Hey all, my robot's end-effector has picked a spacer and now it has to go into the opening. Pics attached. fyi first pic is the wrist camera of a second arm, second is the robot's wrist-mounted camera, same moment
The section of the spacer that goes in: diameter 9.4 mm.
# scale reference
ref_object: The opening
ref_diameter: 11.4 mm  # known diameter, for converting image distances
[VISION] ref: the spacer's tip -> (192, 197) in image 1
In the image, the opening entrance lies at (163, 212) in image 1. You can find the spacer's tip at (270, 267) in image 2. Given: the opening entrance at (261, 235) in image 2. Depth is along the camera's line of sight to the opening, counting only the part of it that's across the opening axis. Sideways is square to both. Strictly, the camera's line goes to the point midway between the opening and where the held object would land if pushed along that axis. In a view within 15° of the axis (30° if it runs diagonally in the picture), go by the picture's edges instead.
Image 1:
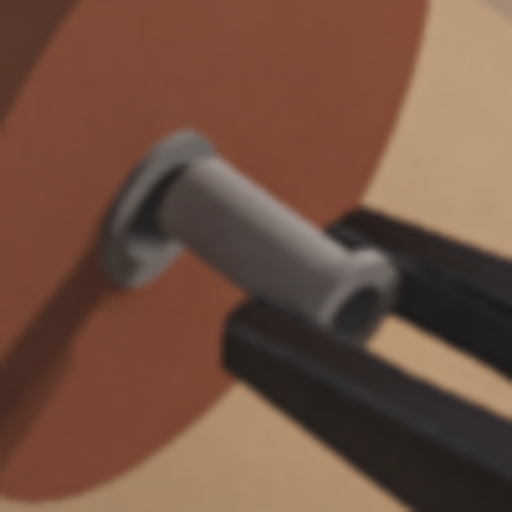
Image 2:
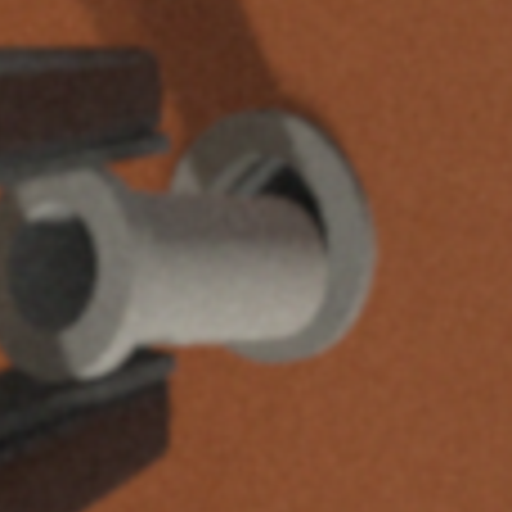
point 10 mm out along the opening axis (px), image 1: (240, 259)
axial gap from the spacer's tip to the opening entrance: 2.1 mm
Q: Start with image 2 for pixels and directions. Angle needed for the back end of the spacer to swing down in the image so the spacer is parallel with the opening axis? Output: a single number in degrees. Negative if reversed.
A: 6
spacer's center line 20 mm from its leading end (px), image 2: (77, 267)
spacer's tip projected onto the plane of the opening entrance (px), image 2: (288, 263)
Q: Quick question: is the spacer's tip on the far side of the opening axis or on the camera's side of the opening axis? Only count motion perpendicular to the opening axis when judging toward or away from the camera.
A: camera's side
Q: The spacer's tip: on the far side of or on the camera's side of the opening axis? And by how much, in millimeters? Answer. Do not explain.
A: camera's side, 1.9 mm
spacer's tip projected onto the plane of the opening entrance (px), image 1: (176, 187)
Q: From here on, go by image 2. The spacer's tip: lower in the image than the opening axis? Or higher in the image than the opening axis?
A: lower
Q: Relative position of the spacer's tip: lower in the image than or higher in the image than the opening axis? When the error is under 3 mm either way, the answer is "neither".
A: neither
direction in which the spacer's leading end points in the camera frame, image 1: [-0.60, -0.44, 0.66]
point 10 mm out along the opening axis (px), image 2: (173, 249)
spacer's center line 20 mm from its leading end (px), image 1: (336, 303)
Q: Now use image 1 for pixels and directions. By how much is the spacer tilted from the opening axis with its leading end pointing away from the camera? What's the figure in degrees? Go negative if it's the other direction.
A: 4
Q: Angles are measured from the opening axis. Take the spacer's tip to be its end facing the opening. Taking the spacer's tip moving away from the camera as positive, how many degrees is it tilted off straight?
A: 4°
